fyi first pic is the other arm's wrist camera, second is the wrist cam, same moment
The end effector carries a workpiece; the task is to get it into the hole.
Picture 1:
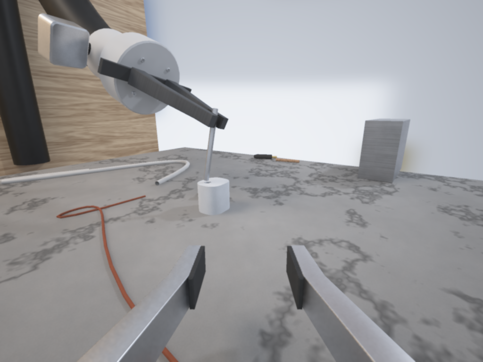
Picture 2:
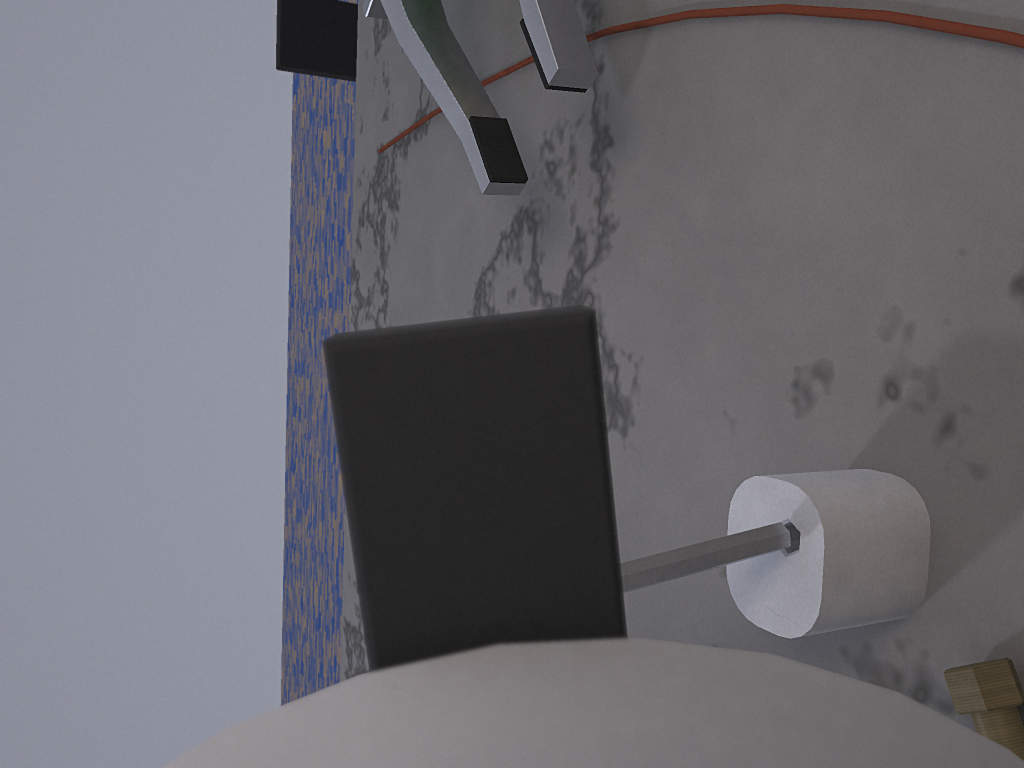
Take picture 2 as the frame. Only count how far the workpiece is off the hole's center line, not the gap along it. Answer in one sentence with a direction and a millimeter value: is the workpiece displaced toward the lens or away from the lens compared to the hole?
It is displaced 1.5 mm toward the lens.
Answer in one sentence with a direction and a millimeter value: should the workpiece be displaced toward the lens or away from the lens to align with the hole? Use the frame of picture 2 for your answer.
It should be displaced 1.5 mm away from the lens.
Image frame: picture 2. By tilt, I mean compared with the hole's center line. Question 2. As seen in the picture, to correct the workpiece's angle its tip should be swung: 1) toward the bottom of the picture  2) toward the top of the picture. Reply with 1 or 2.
1
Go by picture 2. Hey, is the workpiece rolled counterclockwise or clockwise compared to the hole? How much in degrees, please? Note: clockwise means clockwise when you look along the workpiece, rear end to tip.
0°
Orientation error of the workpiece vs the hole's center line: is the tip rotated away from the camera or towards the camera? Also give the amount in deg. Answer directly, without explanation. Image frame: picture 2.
8° towards
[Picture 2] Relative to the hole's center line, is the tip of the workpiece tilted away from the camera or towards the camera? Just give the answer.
towards
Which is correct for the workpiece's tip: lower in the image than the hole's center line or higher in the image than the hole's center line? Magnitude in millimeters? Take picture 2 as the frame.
0.6 mm higher
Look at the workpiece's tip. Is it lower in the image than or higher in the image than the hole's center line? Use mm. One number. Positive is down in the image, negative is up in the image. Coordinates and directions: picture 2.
-0.6
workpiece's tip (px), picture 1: (205,180)
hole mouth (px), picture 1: (207,182)
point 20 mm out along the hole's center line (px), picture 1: (206,163)
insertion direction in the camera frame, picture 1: [0.00, 0.96, 0.28]
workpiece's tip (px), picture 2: (783,535)
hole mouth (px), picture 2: (787,538)
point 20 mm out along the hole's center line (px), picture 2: (708,547)
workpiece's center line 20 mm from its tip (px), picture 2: (697,558)
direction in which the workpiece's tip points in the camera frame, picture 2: [0.92, -0.16, 0.35]
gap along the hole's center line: 2.2 mm
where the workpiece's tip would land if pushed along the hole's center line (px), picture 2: (791,534)
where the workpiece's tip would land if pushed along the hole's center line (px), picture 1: (206,182)
